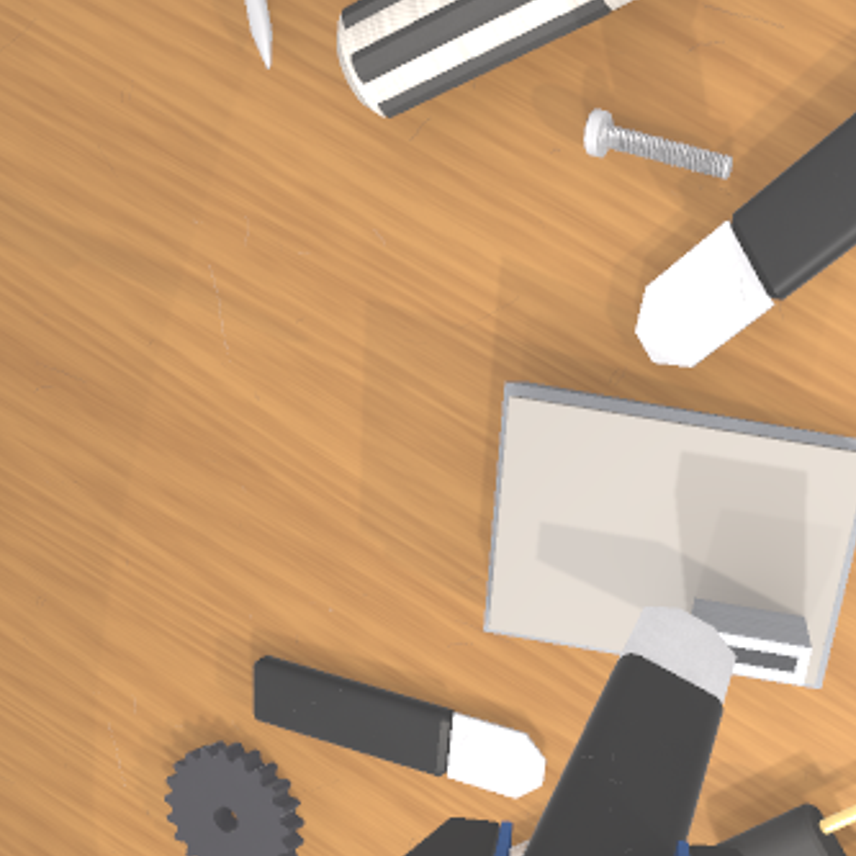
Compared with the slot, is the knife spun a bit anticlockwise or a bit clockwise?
clockwise
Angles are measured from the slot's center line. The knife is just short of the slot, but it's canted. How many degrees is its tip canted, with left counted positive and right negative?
-6°
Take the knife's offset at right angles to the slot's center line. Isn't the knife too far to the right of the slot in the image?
No
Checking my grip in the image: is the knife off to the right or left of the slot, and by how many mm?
Left, 12 mm
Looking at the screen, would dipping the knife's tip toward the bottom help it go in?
Yes
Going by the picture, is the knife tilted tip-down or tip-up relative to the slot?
tip-up
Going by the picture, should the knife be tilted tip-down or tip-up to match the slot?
tip-down
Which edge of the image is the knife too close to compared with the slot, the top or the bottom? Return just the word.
top
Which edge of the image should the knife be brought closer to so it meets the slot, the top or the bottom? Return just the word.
bottom
